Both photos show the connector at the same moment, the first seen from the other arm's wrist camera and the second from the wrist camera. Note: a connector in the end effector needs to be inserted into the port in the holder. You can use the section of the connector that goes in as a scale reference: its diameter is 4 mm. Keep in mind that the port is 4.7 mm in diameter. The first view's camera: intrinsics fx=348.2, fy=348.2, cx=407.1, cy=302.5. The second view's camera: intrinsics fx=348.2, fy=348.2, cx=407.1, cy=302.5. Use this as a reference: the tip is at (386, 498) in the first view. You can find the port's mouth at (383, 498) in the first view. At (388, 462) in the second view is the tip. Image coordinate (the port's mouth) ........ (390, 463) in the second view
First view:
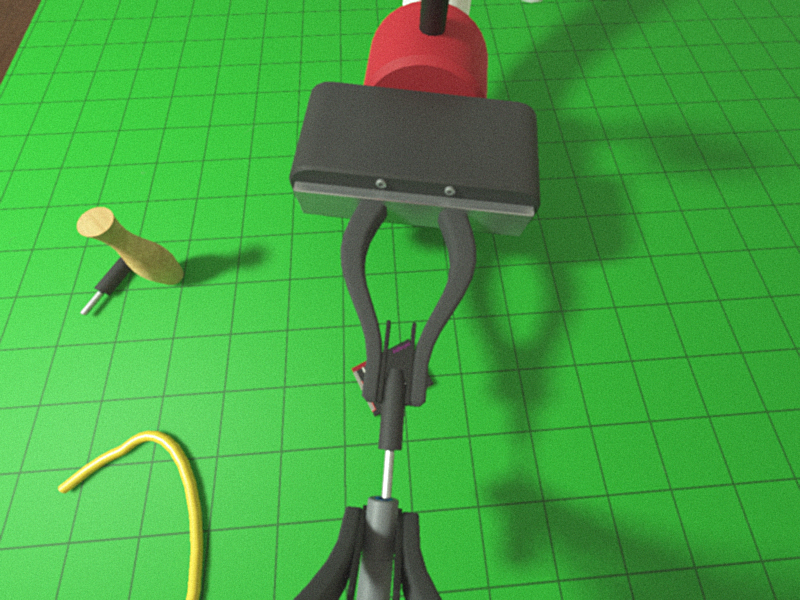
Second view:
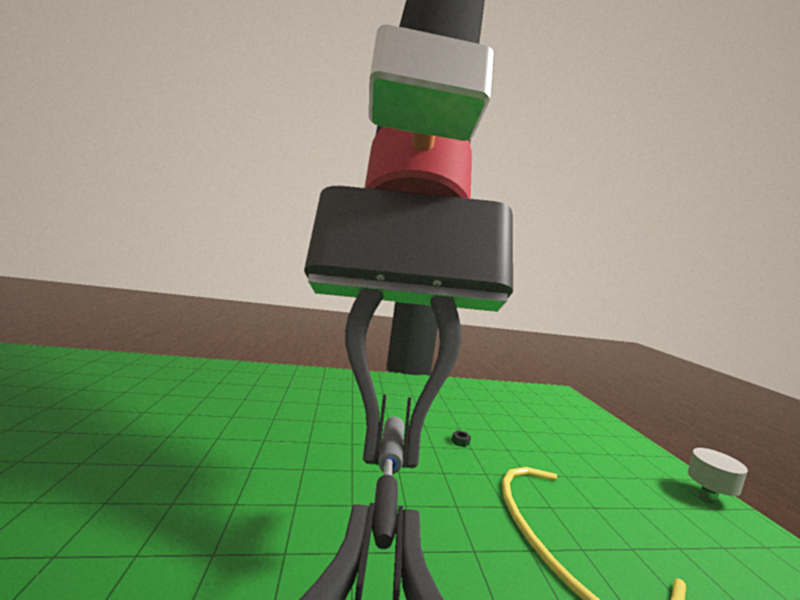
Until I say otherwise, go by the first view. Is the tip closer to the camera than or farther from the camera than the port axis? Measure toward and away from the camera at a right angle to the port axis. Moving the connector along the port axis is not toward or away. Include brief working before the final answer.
The first view: tip at (386, 498), port at (383, 498)
The second view: tip at (388, 462), port at (390, 463)
Let g be the gap along the axis, d the offset away from the first view's camera, and s the offset to the right in the first view
s ≈ 1.1 mm
In the first view it looks 0.2 mm out along the axis: 0.98 g + 0.17 d = 0.2
In the second view it looks -0.7 mm out along the axis: 0.53 g + 0.85 d = -0.7
Solving: g = 0.4 mm, d = -1.1 mm
=> closer
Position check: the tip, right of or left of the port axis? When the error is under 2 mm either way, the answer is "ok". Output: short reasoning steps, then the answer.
Tip at (386, 498), port at (383, 498)
Gap along the axis ≈ 0.4 mm
Pushed straight in, it lands at (386, 499)
Its miss has a component of 2.6 px right
Scale that way ≈ 2.5 px/mm
Offset = 2.6 / 2.5 = 1.0 mm
=> ok
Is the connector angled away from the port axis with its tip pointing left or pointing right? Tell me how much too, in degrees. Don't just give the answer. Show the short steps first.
Tip at (386, 498)
50 mm back along its center line: (395, 371)
If it were straight, that would be at (399, 372)
The difference has a component of 3.2 px left
At about 2.24 px/mm, that's 3.2 / 2.24 = 1.4 mm
Its tail end leans asin(1.4 / 50) = 2° that way, so its tip points right
=> right, 2°
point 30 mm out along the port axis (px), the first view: (391, 420)
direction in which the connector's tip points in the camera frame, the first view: [-0.06, 0.94, -0.33]
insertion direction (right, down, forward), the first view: [-0.09, 0.94, -0.33]
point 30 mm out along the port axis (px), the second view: (386, 504)
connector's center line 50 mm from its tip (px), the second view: (383, 539)
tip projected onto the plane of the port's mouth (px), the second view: (388, 461)
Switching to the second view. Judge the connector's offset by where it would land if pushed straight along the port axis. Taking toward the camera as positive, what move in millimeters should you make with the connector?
-1.1 mm
